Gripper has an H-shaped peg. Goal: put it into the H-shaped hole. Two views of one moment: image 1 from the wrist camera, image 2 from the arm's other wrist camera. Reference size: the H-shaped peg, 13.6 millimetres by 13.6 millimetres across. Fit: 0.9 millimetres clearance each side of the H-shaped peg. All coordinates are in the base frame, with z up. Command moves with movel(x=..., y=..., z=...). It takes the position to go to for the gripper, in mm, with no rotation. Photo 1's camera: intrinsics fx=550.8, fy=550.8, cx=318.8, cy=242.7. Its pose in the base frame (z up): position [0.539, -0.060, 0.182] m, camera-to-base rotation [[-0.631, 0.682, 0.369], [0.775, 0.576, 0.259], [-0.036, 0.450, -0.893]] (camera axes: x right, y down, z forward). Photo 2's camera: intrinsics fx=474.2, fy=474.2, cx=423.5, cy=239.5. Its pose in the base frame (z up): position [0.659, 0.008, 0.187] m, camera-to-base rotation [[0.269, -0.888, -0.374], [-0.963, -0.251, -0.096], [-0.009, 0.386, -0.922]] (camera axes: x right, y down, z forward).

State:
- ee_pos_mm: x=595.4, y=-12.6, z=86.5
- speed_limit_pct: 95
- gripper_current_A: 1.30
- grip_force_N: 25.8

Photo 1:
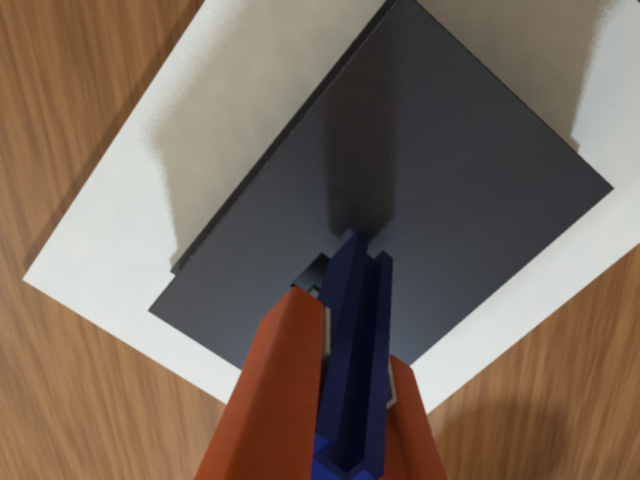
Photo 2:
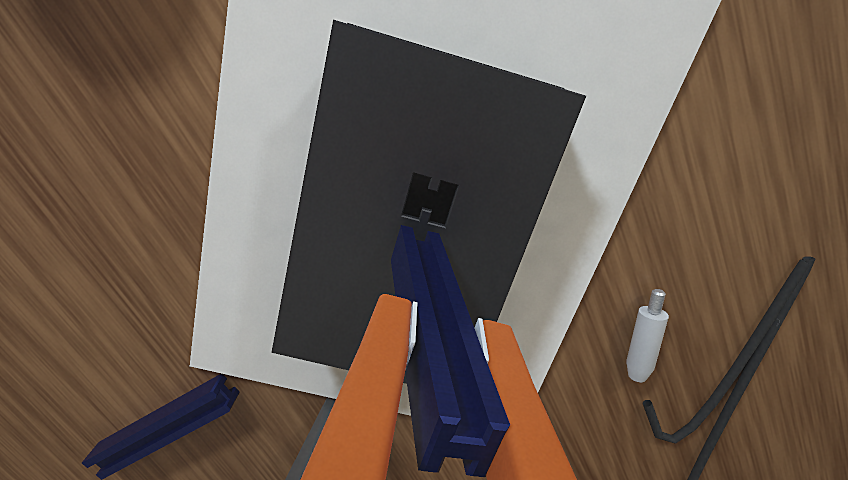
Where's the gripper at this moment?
x=595.4, y=-12.6, z=86.5

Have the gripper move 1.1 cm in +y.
movel(x=595.4, y=-1.6, z=86.5)

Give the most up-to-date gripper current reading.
1.30 A

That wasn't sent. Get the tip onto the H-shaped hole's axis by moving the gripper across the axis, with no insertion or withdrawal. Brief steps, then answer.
Now at x=595.4, y=-12.6, z=86.5
Move by x=15.8, y=-1.0, z=0.0
x: 595.4 + 15.8 = 611.2
y: -12.6 - 1.0 = -13.6
z: 86.5 + 0.0 = 86.5
So: movel(x=611.2, y=-13.6, z=86.5)
